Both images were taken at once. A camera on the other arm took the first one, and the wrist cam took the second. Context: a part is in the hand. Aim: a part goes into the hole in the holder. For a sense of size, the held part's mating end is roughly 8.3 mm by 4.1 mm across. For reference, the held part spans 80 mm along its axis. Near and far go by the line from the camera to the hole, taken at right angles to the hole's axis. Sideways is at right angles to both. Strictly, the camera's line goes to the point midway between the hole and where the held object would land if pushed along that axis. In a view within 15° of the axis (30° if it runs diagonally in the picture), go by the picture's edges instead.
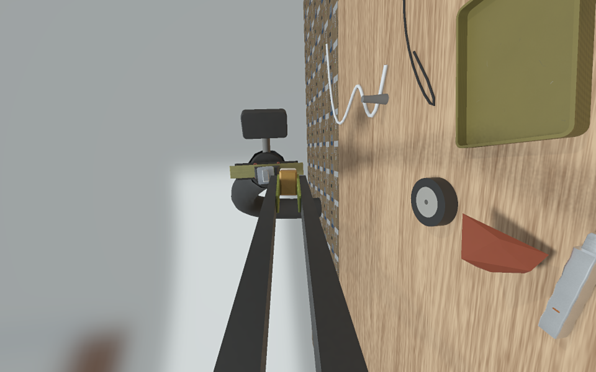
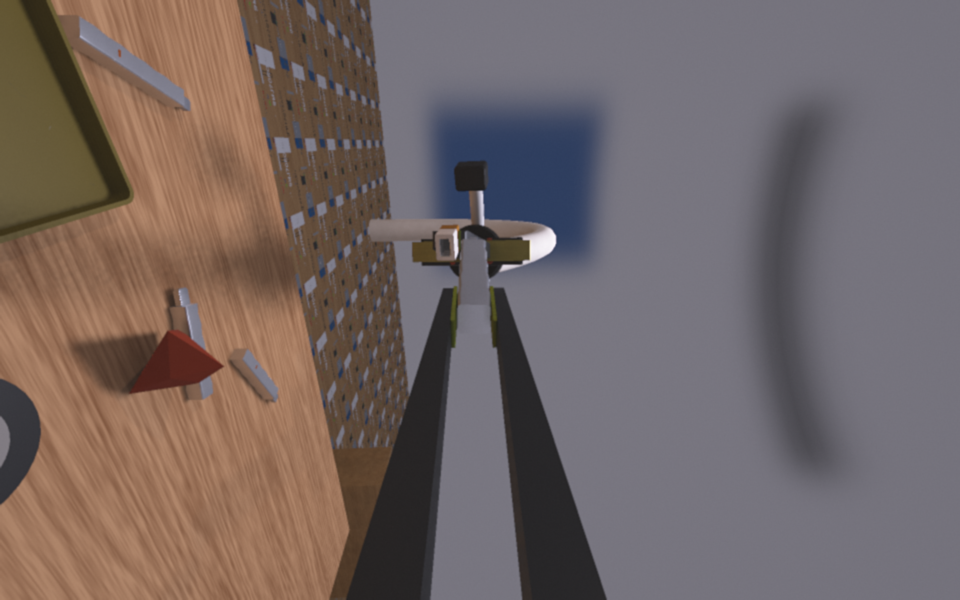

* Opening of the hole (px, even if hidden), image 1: (288, 178)
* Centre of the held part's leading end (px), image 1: (265, 176)
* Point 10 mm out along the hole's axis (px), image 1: (288, 177)
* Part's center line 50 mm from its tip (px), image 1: (266, 173)
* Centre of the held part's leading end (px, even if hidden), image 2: (473, 243)
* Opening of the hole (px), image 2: (445, 247)
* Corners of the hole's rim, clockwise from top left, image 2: (439, 239), (449, 238), (450, 256), (440, 256)
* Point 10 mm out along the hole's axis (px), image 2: (442, 253)
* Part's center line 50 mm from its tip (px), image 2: (473, 282)
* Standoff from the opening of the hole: 0.4 mm
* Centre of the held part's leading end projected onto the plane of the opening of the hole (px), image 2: (473, 243)
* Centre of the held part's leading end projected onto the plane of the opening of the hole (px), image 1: (265, 176)

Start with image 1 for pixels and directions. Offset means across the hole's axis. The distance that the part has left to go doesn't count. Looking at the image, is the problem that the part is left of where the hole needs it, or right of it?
It's left of it.

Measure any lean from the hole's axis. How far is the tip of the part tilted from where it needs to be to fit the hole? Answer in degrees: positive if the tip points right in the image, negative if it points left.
+5°

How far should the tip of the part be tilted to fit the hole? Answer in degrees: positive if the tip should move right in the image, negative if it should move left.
-5°

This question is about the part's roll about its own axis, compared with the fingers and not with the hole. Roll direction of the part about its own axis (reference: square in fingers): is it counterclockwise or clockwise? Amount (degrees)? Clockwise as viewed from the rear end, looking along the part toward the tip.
Clockwise, 2°

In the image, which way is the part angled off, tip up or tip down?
Tip up

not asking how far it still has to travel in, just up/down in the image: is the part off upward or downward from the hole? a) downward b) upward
b

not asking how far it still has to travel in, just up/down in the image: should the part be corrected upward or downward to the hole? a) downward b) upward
a

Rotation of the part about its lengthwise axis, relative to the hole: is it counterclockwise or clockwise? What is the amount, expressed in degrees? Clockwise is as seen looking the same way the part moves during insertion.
Clockwise, 5°

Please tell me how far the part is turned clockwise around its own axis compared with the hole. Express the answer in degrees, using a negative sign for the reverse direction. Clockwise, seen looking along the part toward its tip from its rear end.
+5

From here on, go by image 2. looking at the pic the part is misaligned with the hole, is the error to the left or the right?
to the right

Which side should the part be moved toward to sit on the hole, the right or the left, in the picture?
left
